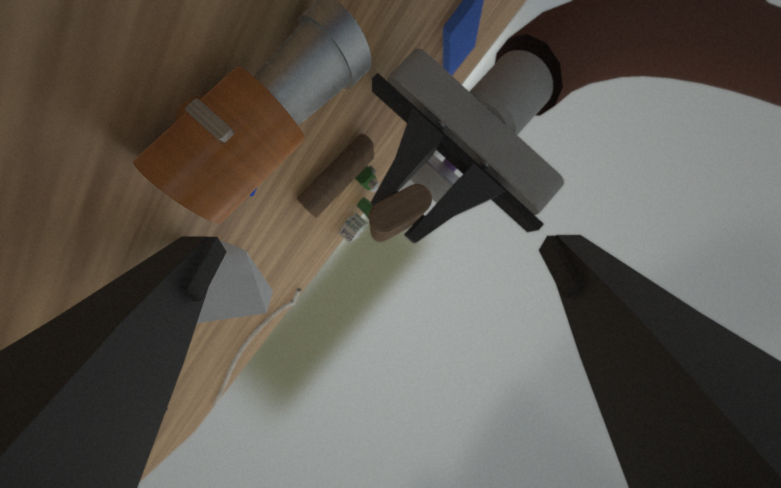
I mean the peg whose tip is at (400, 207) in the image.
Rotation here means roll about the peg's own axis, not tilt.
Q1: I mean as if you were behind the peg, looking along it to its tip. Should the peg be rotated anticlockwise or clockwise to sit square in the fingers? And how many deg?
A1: Clockwise, 18 degrees
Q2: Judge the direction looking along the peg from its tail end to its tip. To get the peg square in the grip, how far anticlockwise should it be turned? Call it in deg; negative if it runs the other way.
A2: -18
